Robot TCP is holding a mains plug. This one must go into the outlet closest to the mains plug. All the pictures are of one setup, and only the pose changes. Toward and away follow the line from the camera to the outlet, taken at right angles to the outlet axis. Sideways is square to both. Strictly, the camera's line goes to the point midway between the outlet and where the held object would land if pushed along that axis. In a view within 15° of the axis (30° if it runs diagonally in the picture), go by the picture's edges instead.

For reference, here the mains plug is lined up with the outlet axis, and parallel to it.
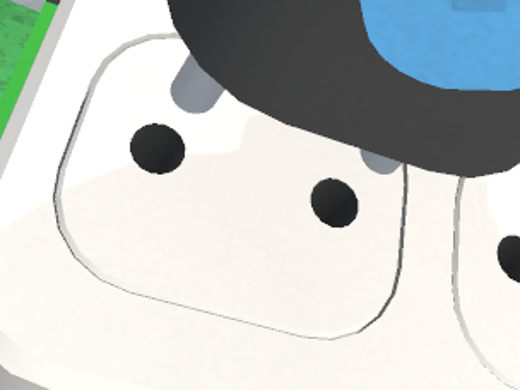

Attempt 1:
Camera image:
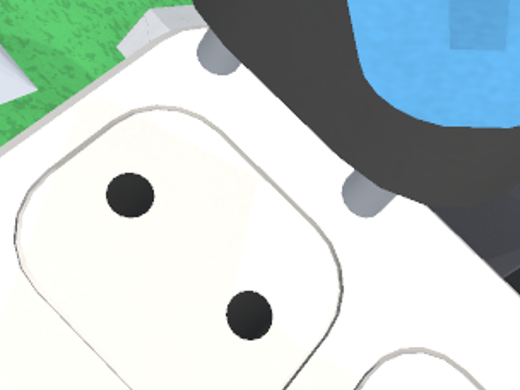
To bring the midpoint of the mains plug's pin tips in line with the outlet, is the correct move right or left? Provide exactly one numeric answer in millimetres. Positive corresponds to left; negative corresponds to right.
0
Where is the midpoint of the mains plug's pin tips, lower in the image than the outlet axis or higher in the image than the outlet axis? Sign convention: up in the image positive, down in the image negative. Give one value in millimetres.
0
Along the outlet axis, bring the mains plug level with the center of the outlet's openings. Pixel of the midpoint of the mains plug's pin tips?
[188, 253]

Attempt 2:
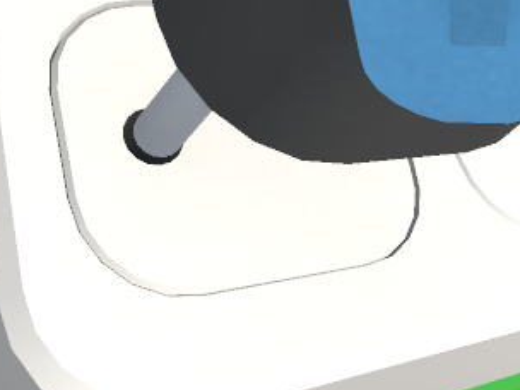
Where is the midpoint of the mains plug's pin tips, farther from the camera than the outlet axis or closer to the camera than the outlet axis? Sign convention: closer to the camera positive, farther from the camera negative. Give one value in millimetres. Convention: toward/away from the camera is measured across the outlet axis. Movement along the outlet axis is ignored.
0
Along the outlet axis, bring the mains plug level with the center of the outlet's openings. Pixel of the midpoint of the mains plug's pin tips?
[249, 134]

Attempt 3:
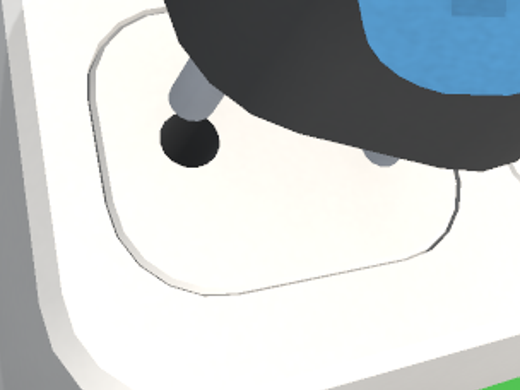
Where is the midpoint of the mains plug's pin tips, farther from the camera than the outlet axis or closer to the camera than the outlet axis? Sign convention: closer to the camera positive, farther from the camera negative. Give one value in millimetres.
0
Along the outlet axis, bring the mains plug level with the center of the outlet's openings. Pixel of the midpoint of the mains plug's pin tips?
[287, 127]

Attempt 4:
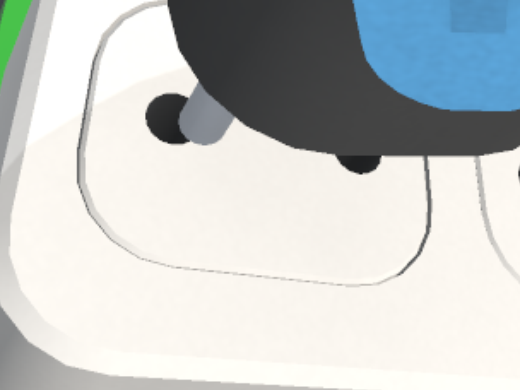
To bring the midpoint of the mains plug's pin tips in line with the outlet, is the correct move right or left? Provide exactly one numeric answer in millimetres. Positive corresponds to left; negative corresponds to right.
2
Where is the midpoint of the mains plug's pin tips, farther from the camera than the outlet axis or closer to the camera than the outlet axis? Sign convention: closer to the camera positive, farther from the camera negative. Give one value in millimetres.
1
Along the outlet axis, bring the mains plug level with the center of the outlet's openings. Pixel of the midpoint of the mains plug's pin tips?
[281, 151]

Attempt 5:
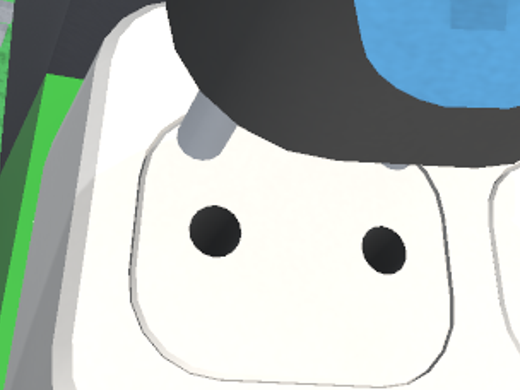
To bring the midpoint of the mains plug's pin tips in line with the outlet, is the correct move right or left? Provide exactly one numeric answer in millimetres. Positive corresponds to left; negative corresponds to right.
-6
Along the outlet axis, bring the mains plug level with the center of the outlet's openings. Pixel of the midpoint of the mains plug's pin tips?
[240, 219]

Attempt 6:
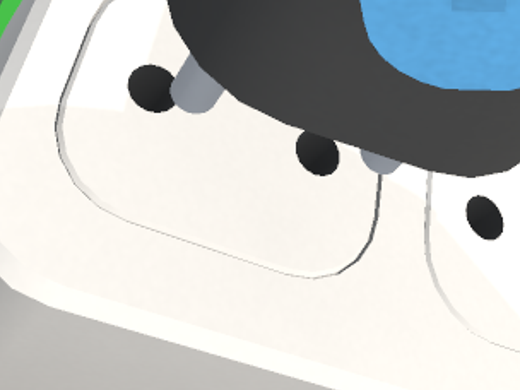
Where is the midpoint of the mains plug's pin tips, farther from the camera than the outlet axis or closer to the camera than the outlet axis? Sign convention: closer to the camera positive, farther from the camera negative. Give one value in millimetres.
5
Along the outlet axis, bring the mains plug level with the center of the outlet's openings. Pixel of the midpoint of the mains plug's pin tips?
[238, 175]

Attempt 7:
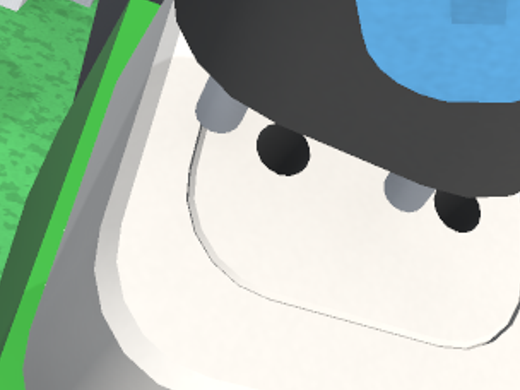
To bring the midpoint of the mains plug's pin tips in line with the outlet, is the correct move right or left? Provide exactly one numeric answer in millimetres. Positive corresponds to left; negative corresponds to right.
-6
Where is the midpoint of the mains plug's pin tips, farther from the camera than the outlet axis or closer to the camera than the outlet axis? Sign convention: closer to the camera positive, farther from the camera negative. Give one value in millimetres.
4
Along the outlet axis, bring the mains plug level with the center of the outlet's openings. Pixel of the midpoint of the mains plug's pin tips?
[305, 162]
